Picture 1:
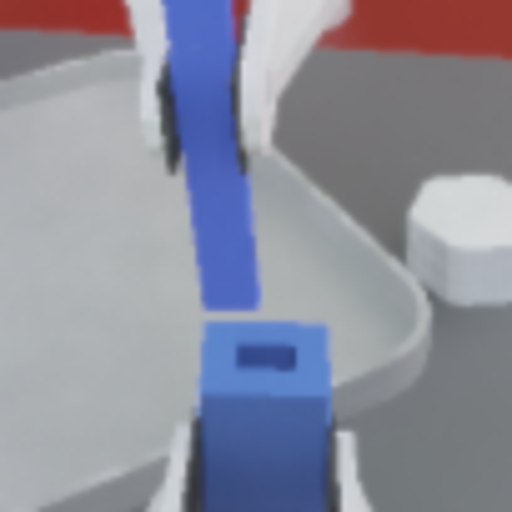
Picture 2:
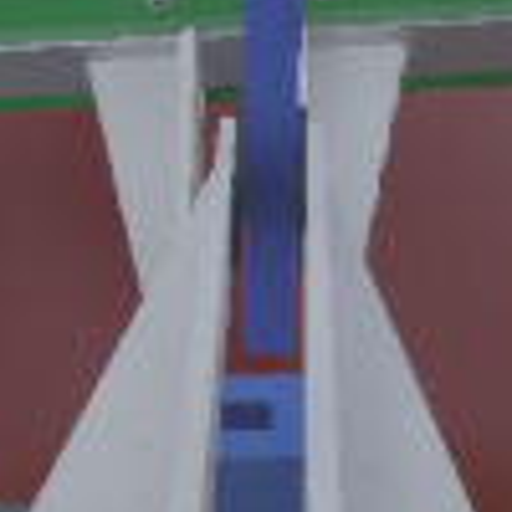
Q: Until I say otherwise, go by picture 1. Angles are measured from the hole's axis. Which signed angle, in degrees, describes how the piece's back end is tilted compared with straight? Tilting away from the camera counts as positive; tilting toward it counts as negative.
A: +2°
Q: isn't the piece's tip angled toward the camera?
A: yes
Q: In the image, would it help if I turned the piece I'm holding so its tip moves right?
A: No
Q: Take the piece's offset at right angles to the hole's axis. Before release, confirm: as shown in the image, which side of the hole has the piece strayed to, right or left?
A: Left
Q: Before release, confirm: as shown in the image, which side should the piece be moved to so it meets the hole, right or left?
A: Right
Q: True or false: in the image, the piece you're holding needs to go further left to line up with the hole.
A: False
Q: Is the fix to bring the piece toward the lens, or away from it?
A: Away from the lens, 2 mm.
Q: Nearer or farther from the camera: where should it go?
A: farther
